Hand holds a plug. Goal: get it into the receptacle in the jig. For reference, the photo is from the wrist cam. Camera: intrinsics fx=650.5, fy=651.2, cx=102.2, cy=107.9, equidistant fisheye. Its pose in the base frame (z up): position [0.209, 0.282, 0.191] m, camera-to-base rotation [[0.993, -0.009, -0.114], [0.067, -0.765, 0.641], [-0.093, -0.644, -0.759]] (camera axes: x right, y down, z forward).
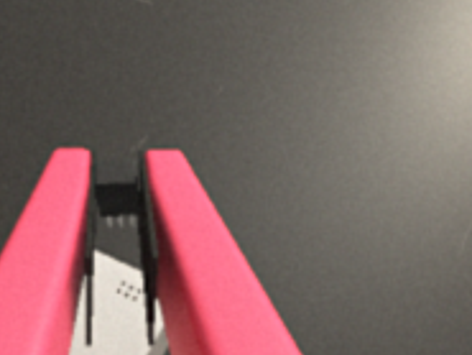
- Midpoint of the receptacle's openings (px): [128, 291]
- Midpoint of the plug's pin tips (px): [121, 219]
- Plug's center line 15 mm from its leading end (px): [116, 183]
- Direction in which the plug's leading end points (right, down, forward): [0.09, 0.64, 0.76]
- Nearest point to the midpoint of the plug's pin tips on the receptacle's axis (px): [118, 222]
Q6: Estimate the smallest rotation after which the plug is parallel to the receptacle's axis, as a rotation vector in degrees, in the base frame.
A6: [0, 0, 0]
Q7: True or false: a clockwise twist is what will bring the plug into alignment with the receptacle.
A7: True
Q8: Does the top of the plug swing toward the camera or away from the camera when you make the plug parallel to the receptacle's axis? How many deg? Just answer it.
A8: 0°
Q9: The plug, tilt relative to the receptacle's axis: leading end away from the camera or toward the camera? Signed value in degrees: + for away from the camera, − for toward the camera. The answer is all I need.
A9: 0
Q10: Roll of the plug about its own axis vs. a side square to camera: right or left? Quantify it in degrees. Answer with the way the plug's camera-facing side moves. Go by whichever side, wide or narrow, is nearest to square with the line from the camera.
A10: Unclear from this view: probably between 15° left and 17° right. I'd look again from closer, or from another side.
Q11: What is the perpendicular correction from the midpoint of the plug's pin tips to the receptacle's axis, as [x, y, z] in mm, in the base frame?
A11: [-0.6, -0.7, 0.0]
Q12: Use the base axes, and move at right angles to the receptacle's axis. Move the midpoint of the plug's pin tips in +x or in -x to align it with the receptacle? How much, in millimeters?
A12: -x, 0.6 mm
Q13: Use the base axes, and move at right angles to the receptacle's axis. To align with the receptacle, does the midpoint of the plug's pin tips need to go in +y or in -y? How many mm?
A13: -y, 0.7 mm
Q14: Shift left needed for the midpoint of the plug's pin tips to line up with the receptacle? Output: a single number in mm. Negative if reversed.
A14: 0.7
